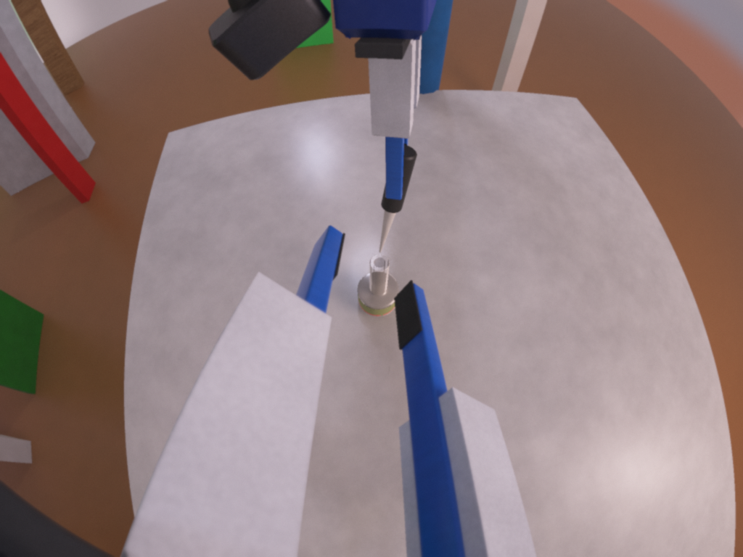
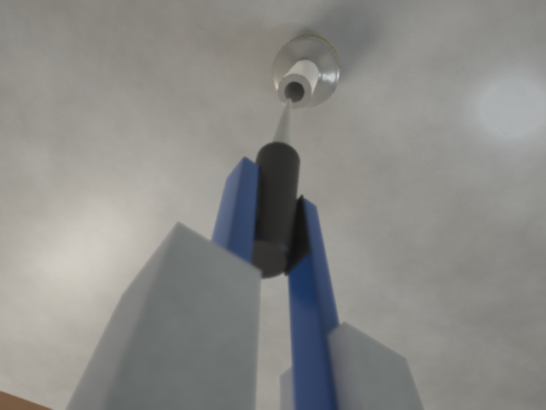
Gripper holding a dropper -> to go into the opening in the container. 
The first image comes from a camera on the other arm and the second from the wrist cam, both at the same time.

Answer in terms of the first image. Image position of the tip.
(380, 251)
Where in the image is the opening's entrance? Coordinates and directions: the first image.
(379, 262)
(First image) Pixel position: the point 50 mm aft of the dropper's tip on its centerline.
(391, 207)
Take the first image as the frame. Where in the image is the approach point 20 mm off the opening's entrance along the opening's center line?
(380, 250)
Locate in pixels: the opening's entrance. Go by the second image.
(294, 92)
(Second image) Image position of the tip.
(289, 100)
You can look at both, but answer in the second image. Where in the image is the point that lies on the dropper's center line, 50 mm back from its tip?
(278, 158)
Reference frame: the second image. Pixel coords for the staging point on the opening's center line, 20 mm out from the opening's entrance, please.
(288, 101)
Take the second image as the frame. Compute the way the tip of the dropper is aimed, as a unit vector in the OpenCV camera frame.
[0.10, -0.60, 0.80]
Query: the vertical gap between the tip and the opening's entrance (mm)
18 mm
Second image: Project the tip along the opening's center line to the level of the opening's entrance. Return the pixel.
(294, 91)
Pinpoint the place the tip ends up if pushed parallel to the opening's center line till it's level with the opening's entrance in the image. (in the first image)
(379, 262)
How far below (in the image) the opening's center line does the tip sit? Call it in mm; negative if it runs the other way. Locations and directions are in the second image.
0
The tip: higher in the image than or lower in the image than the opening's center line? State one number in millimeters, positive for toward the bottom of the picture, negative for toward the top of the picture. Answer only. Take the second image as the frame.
0
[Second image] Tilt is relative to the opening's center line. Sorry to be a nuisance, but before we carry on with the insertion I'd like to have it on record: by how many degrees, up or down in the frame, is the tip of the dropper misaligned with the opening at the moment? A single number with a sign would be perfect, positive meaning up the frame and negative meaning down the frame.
+10°
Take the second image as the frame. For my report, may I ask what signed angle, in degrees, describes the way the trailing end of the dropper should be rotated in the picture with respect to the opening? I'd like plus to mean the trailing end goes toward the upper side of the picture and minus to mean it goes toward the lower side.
+10°
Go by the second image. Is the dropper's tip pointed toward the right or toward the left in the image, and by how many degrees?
Toward the left, 3°
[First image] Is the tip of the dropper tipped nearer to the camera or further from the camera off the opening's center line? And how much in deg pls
Nearer, 8°
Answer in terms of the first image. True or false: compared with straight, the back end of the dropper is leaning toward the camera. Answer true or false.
false
